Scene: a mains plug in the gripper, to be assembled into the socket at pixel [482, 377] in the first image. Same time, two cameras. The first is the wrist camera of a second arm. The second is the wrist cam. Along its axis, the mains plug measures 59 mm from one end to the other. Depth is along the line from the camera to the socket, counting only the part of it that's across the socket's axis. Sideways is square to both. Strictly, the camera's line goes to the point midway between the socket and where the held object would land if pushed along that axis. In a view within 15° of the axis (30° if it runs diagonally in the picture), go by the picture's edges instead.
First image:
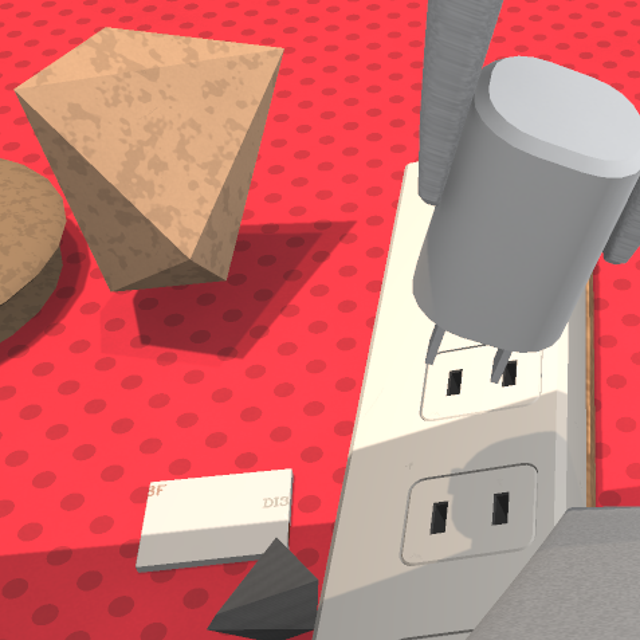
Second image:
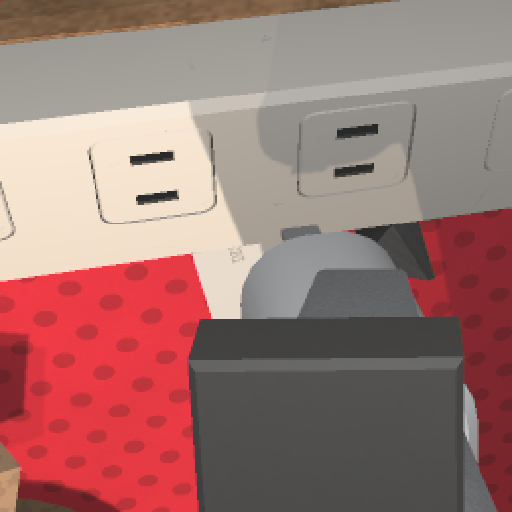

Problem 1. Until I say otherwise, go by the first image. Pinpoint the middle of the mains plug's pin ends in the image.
(463, 363)

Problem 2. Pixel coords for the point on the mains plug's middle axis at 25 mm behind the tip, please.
(501, 268)

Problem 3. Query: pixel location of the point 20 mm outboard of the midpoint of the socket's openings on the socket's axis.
(454, 311)

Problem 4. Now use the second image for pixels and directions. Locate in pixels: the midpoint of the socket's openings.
(154, 178)

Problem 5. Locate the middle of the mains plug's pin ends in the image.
(300, 264)

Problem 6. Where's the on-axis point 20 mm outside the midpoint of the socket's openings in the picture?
(165, 271)

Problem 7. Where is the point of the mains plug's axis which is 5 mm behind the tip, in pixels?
(305, 277)

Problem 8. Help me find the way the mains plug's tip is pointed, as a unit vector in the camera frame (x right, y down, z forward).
[-0.22, -0.26, 0.94]

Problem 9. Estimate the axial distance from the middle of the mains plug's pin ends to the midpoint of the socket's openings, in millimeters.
25.8

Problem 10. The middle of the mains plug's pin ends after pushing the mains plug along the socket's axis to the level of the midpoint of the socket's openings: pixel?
(276, 144)

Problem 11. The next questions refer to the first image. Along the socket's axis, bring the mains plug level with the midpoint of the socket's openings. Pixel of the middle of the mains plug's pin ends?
(501, 451)

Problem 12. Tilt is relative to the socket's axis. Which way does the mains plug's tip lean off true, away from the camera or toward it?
Away

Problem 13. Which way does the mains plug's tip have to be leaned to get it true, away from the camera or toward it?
Toward

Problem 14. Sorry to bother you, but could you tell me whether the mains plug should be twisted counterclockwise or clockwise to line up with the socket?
Counterclockwise

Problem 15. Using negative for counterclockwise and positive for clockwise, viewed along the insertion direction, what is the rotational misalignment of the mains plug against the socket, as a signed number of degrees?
+2.9°

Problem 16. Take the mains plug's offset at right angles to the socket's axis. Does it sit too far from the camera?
No.

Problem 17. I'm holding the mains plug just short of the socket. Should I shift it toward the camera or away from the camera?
I should shift it away from the camera.

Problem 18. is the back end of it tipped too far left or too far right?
right

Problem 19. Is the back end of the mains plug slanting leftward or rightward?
It slants rightward.

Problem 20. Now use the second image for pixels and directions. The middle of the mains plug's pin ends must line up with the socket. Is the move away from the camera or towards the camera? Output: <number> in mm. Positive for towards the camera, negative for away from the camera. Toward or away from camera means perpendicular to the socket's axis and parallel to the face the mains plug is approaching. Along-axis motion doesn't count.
-4.4

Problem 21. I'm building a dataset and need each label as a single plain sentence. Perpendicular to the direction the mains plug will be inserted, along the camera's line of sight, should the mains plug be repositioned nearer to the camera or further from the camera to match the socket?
It should be repositioned further from the camera.
